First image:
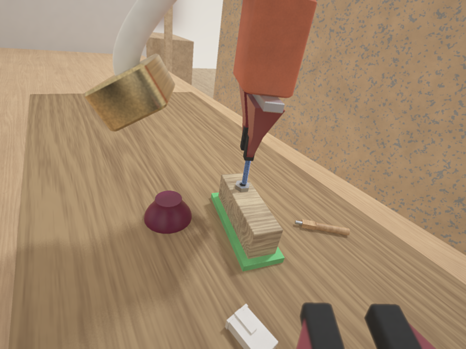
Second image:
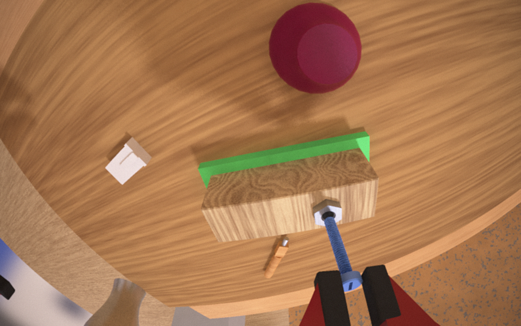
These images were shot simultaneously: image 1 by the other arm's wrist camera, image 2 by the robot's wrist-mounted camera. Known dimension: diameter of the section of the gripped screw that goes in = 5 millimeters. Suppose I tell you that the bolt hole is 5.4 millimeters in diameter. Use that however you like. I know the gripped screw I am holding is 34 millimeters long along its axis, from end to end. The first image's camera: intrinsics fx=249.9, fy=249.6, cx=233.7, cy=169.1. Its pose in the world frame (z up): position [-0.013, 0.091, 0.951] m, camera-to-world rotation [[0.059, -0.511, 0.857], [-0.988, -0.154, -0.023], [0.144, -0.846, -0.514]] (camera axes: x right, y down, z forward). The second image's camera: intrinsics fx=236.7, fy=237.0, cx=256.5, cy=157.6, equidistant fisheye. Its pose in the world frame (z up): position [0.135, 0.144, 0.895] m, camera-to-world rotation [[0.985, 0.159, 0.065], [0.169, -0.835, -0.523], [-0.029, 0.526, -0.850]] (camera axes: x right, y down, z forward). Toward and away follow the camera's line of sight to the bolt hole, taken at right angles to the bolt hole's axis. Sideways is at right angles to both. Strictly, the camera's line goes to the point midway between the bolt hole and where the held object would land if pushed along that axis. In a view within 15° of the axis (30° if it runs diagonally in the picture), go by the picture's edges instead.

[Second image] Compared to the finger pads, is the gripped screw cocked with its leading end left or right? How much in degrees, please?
left, 3 degrees

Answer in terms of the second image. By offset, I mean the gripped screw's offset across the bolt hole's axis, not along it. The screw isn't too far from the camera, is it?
Yes, it is.

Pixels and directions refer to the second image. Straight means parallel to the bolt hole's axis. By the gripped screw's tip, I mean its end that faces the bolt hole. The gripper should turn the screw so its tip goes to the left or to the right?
So the tip goes to the right.

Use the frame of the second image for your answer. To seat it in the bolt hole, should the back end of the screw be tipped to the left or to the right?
left

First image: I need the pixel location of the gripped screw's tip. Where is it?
(244, 183)

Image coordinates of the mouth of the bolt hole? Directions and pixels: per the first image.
(242, 184)

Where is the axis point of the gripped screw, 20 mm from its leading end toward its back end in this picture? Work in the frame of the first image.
(247, 163)

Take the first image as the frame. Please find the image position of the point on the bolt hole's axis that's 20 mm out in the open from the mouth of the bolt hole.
(246, 165)

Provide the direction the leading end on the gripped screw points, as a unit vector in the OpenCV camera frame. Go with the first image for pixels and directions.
[-0.13, 0.88, 0.47]

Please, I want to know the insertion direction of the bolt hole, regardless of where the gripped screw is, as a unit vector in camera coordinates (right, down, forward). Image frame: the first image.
[-0.14, 0.85, 0.51]

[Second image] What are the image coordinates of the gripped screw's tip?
(329, 220)

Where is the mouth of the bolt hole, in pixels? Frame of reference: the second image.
(328, 216)

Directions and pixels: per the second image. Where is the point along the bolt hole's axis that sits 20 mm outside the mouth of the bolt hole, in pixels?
(337, 252)

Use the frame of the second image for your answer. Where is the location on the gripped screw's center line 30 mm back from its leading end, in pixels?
(348, 278)

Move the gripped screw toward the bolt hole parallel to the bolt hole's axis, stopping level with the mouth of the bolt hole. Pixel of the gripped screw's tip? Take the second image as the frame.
(328, 218)

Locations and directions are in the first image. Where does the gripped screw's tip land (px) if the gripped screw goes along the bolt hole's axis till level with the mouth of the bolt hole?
(243, 184)

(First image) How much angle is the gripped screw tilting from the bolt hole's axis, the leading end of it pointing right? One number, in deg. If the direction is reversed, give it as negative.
1
